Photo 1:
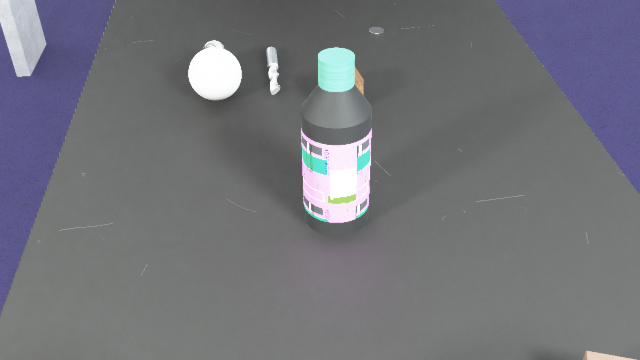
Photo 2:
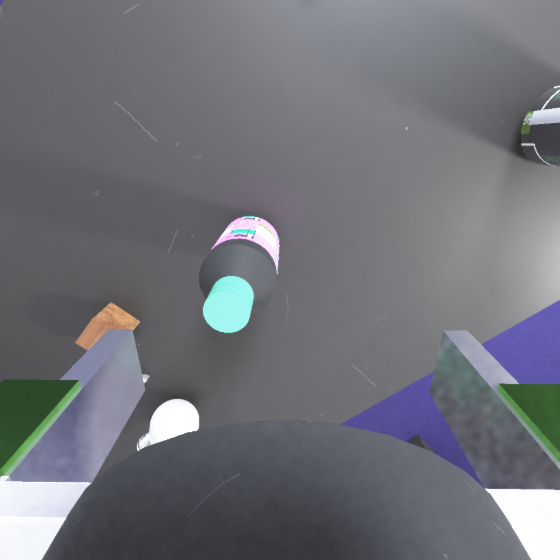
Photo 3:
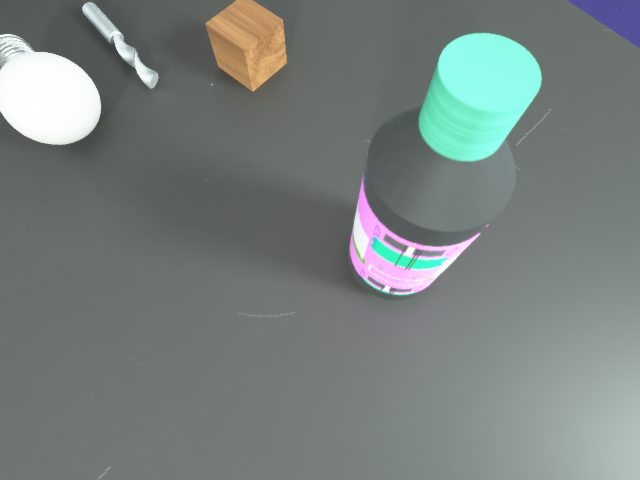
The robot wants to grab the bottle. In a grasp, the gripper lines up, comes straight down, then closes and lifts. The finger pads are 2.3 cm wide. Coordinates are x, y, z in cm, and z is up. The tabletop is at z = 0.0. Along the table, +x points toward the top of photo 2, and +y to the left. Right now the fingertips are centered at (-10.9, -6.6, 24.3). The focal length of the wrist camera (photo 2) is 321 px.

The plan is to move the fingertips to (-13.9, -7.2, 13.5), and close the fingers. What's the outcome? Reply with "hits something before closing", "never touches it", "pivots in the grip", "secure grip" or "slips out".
hits something before closing

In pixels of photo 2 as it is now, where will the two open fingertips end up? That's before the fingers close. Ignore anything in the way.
(225, 294) and (363, 295)

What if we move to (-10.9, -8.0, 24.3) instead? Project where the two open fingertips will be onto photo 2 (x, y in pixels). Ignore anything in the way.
(184, 359) and (480, 361)

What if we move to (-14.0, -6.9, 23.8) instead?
(167, 419) and (418, 422)
